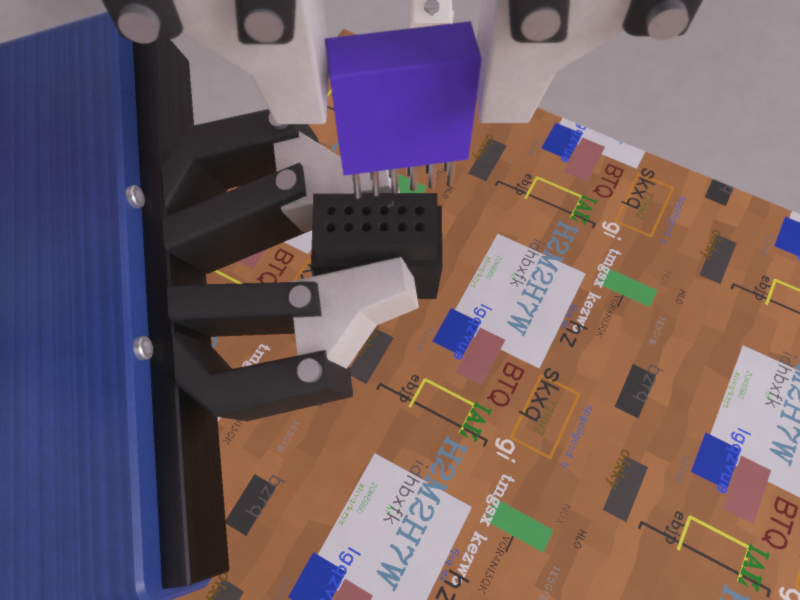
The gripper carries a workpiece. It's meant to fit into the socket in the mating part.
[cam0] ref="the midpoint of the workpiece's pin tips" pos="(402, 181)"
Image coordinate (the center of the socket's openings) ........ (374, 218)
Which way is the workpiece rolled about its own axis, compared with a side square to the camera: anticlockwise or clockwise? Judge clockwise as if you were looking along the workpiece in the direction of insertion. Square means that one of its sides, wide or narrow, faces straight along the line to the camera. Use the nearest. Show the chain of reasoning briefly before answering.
Across its tip, its midline runs from (356, 188) to (448, 176)
Square to the camera, that would run from (356, 182) to (448, 181)
So it's rolled about 9° anticlockwise
Answer: anticlockwise
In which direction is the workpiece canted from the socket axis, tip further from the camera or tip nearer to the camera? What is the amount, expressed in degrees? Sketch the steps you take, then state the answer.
If it were straight, the workpiece would be seen about 24° from end-on
It's seen about 37° from end-on
Its tail end leans 37 - 24 = 13° further from the camera, so its tip points nearer to the camera
Answer: 13 degrees nearer
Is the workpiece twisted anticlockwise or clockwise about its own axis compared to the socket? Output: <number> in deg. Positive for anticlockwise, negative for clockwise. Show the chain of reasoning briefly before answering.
Across its tip, its midline runs from (356, 188) to (448, 176)
Matched to the socket, that would run from (356, 182) to (448, 181)
So it's rolled about 9° anticlockwise
Answer: 9
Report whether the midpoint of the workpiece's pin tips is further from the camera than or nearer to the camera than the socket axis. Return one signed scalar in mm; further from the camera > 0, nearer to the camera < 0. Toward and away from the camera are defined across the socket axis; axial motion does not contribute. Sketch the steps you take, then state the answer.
Tip at (402, 181), socket at (374, 218)
Gap along the axis ≈ 6.2 mm
Pushed straight in, it lands at (402, 195)
Its miss has a component of 21.9 px further from the camera
Scale that way ≈ 4.74 px/mm
Offset = 21.9 / 4.74 = 4.6 mm
Answer: 4.6
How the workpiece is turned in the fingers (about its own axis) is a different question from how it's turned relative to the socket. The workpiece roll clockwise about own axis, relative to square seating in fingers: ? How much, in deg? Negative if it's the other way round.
-9
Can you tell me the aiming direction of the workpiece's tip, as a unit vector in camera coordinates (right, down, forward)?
[0.01, 0.43, 0.90]
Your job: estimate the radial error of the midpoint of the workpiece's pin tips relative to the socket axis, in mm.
7.4
